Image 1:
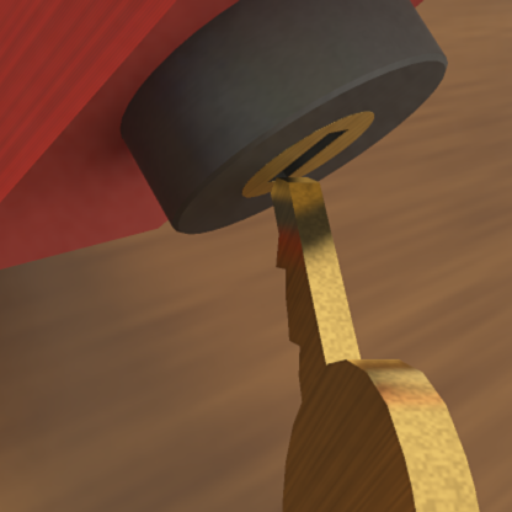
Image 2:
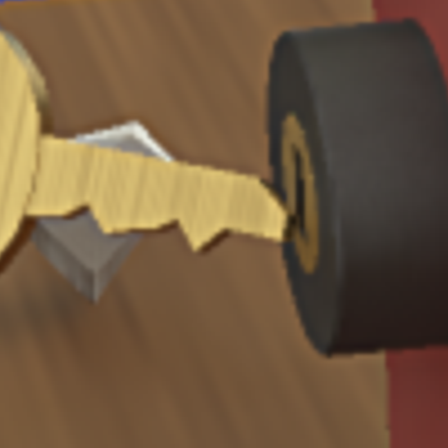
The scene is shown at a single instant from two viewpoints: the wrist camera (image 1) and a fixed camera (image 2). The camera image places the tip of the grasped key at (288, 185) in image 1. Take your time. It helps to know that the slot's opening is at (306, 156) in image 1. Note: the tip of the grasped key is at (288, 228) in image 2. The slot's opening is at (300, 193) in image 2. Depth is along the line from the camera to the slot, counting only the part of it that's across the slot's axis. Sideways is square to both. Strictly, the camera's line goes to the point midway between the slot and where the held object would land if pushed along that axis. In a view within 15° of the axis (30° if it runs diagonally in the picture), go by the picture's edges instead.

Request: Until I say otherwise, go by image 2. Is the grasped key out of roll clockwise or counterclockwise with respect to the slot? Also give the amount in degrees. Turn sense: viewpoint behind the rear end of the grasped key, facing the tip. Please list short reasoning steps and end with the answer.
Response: Across its tip, its midline runs from (286, 241) to (291, 216)
Matched to the slot, that would run from (288, 240) to (289, 216)
So it's rolled about 28° counterclockwise
Final answer: 28 degrees counterclockwise
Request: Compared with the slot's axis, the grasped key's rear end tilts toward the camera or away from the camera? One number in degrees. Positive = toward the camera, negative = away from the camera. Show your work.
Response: If it were straight, the grasped key would be seen about 80° from end-on
It's seen about 108° from end-on
Its rear end leans 108 - 80 = 28° away from the camera, so its tip points toward the camera
Final answer: -28
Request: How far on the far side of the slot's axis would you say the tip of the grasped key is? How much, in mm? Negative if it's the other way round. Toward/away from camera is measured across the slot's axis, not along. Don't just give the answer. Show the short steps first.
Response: Image 2: tip at (288, 228), slot at (300, 193)
Image 1: tip at (288, 185), slot at (306, 156)
Let g be the gap along the axis, d the offset away from image 2's camera, and s the offset downward in image 2
s ≈ 2.8 mm
In image 2 it looks 1.3 mm out along the axis: 0.98 g + 0.18 d = 1.3
In image 1 it looks -2.7 mm across the axis (right is positive): -0.82 d - 0.57 s = -2.7
Solving: g = 1.1 mm, d = 1.3 mm
Final answer: 1.3
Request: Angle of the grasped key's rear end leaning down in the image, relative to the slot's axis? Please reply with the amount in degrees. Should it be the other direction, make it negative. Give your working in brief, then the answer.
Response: Tip at (288, 228)
20 mm back along its center line: (65, 183)
If it were straight, that would be at (48, 251)
The difference has a component of 66.8 px up in the image
At about 11.87 px/mm, that's 66.8 / 11.87 = 5.6 mm
Its rear end leans asin(5.6 / 20) = 16° that way, so its tip points down in the image
Final answer: -16
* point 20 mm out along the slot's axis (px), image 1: (420, 346)
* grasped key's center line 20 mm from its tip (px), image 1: (326, 366)
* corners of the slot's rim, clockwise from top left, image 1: (265, 182), (328, 132), (349, 128), (287, 177)
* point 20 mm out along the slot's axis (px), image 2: (59, 216)
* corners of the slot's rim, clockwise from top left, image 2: (294, 142), (303, 158), (307, 245), (298, 228)
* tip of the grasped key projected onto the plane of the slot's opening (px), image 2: (301, 227)
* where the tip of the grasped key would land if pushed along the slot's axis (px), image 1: (282, 175)
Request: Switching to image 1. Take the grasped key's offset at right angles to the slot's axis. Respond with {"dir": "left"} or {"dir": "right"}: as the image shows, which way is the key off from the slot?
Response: {"dir": "left"}
